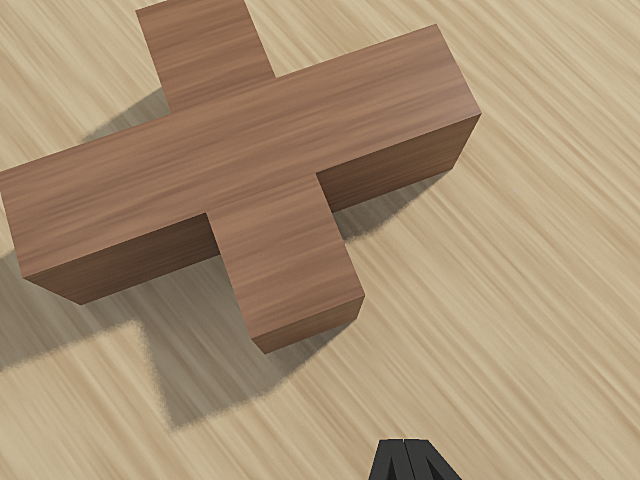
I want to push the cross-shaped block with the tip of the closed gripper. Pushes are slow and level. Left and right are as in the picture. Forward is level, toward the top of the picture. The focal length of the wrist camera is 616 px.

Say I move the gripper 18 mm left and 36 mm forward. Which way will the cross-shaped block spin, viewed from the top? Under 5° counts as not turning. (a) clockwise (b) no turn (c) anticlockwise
b
